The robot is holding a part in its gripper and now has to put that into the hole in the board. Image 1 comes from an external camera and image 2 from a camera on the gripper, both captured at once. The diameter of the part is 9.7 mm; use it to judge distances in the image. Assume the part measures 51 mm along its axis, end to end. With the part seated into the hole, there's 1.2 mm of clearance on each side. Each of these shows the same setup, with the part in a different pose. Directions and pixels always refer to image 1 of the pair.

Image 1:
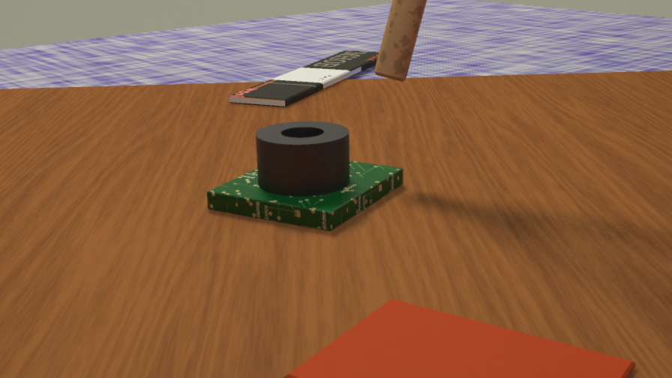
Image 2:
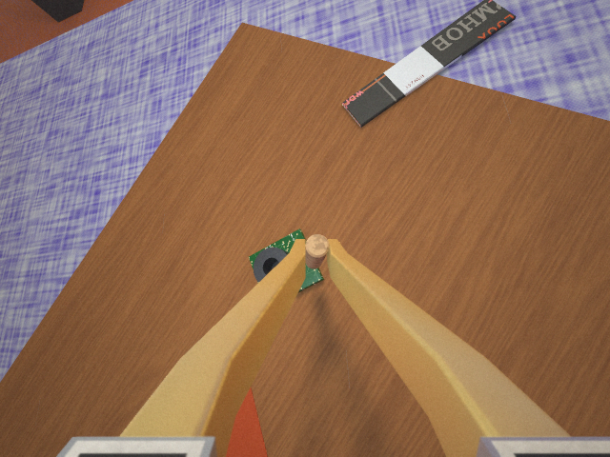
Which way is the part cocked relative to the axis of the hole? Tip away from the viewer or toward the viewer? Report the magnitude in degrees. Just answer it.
10° toward
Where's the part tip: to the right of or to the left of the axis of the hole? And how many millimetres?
25.2 mm right
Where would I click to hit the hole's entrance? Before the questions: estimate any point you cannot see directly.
x=302, y=132
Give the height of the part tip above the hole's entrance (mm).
10.8

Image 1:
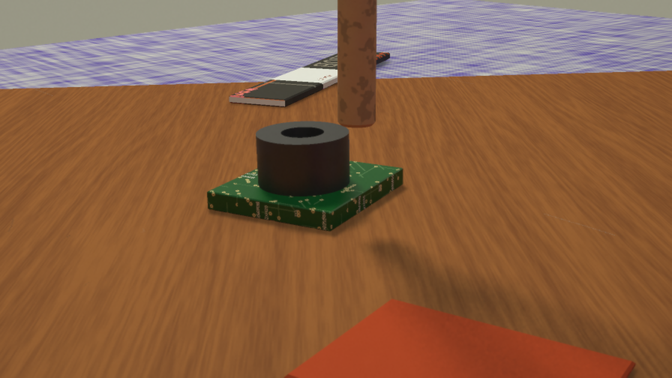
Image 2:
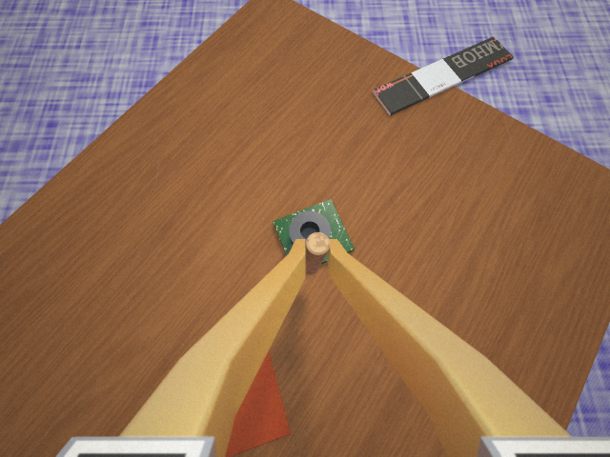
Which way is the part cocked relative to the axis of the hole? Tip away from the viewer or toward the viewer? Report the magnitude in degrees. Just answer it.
3° toward
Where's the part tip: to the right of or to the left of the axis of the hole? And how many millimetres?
14.5 mm right
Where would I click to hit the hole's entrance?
x=302, y=132
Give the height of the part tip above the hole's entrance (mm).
6.5

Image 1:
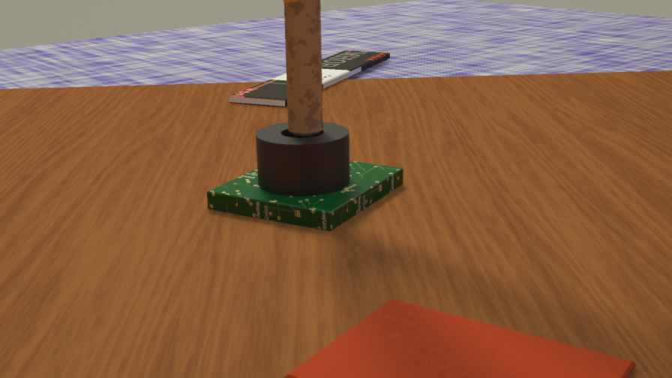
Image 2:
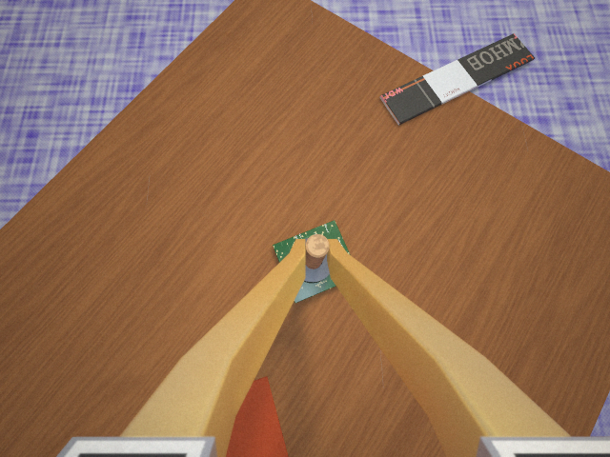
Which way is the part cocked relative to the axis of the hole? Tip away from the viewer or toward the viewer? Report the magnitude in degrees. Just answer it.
0°
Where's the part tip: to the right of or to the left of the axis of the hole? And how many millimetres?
0.9 mm right
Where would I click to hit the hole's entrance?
x=302, y=132
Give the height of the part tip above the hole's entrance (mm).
0.2

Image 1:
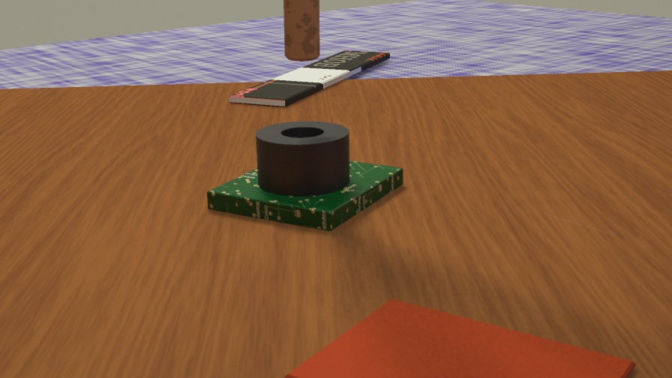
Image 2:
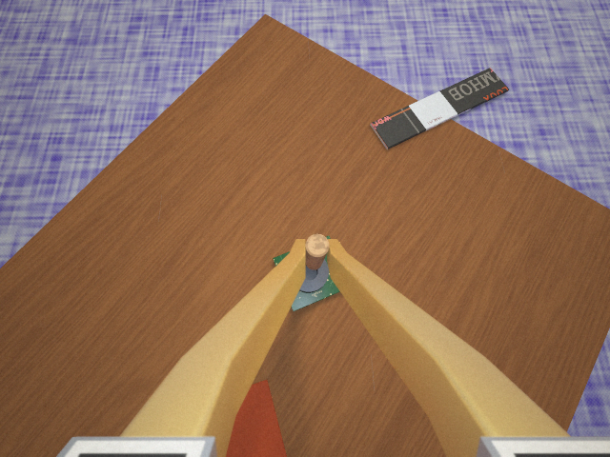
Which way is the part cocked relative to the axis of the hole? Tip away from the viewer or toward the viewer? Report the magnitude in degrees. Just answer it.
2° away
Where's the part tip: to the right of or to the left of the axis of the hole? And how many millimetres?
0.6 mm right
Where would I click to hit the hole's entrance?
x=302, y=132
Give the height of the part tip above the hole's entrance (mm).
20.0
